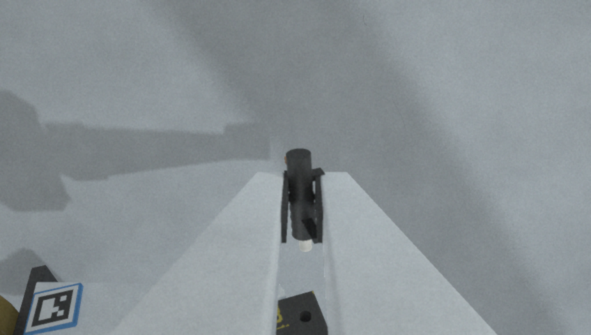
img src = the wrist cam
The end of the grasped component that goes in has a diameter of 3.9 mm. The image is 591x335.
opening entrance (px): (305, 316)
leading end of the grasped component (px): (305, 248)
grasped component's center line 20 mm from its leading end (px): (301, 192)
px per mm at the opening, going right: 3.0
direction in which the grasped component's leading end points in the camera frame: [0.07, 0.88, 0.48]
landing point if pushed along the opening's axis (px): (305, 299)
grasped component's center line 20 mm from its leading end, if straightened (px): (306, 201)
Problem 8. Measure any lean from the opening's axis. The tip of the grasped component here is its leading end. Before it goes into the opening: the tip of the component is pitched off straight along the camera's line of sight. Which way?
Toward the lens
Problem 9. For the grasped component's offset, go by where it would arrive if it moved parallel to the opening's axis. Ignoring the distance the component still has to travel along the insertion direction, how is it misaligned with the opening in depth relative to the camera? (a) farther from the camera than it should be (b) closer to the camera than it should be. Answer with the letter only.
a
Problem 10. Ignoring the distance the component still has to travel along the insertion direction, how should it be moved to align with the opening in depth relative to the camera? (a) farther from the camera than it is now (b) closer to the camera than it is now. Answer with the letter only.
b
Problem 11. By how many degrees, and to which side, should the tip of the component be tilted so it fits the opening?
4° to the left
